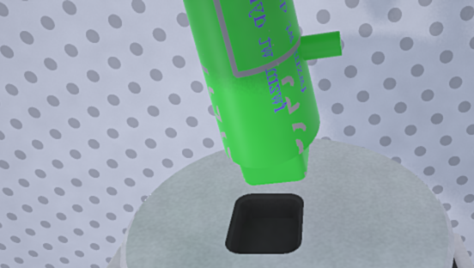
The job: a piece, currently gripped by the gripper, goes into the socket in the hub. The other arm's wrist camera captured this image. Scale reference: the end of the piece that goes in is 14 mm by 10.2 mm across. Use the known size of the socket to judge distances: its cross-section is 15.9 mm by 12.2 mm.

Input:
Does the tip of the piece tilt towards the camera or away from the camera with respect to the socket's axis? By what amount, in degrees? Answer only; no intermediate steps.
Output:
Away, 1°
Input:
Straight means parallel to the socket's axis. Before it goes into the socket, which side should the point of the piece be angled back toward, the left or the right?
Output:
It should be angled back toward the left.
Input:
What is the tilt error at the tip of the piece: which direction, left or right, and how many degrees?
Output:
Right, 8°
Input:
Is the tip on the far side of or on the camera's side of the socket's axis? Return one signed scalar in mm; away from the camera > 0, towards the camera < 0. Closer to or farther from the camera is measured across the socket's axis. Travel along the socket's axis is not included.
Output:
-0.5
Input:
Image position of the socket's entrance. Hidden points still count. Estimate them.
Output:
(266, 221)
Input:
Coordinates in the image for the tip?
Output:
(279, 159)
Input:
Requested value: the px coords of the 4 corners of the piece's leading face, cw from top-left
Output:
(257, 140), (310, 134), (305, 180), (245, 186)
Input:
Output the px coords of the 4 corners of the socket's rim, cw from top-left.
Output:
(240, 195), (300, 195), (296, 250), (227, 250)
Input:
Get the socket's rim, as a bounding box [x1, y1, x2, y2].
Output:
[227, 195, 300, 250]
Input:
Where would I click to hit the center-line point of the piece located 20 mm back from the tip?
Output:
(250, 42)
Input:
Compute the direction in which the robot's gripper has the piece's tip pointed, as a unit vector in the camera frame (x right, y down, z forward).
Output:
[0.16, 0.75, 0.65]
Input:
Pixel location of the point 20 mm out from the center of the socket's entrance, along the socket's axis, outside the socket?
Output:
(256, 127)
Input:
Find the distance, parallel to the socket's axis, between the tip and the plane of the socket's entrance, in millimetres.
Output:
13.9 mm
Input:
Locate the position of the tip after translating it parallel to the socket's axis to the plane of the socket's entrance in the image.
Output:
(284, 221)
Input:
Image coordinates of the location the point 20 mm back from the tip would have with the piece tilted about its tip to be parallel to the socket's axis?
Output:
(270, 39)
